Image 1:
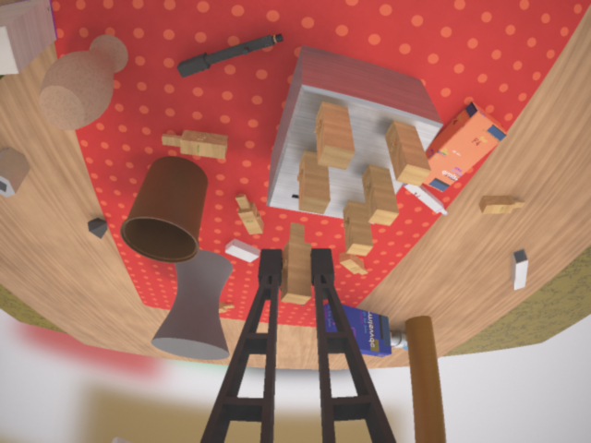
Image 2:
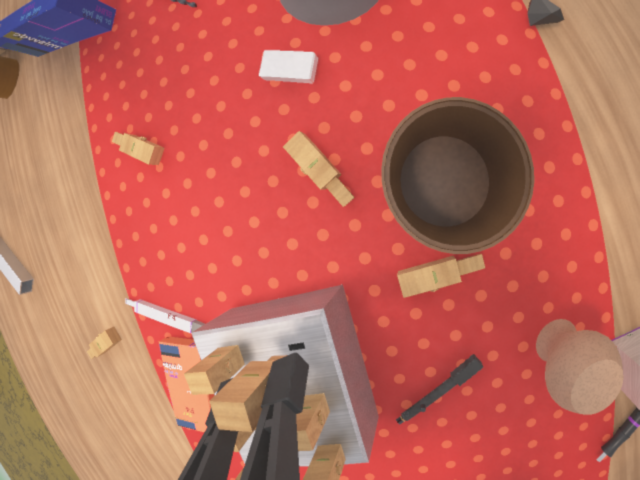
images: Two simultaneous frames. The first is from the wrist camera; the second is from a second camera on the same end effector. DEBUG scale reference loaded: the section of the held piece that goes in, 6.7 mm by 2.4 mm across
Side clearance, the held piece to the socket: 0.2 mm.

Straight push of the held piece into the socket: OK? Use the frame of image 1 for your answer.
Not yet. Twist the held piece 6° anticlockwise, as seen from its rear end. Move the held piece 0.5 mm to the right and 2.2 mm toward the viewer. Then slide it straight in.
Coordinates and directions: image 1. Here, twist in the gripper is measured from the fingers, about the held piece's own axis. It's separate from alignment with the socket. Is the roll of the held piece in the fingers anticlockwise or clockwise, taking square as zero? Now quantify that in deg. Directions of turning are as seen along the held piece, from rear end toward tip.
20° clockwise
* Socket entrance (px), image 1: (298, 196)
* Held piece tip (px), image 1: (297, 224)
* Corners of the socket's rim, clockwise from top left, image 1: (292, 194), (305, 196), (304, 199), (291, 197)
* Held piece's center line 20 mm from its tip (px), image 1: (296, 259)
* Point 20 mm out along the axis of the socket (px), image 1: (298, 227)
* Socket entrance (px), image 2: (296, 346)
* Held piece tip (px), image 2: (280, 358)
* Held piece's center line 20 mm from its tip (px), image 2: (259, 383)
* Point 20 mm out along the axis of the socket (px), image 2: (279, 367)
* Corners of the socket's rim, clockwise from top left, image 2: (287, 344), (303, 342), (305, 348), (289, 351)
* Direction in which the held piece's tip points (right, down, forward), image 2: [0.25, -0.12, 0.96]
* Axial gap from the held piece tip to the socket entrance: 16.5 mm
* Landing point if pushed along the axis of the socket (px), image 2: (294, 341)
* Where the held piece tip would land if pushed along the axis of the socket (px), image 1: (297, 199)
